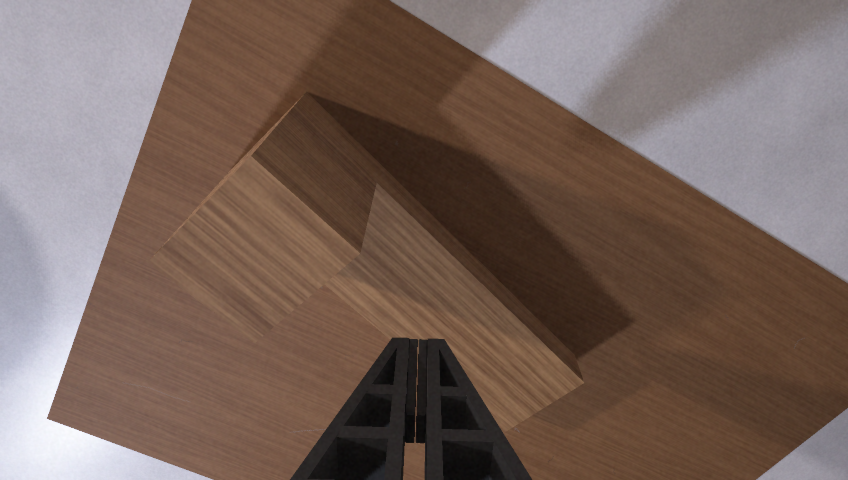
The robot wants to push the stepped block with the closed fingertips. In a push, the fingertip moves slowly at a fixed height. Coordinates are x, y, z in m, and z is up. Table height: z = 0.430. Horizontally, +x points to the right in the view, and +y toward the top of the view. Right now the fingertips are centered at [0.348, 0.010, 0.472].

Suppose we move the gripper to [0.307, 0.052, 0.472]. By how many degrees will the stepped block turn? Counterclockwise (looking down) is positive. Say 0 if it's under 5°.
0

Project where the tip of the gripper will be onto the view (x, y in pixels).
[246, 213]

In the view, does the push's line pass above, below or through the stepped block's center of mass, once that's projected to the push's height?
Through it

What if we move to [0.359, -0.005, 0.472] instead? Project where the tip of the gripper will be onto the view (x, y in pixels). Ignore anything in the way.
[455, 394]

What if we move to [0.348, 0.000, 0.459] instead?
[418, 348]

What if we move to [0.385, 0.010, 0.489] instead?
[568, 399]
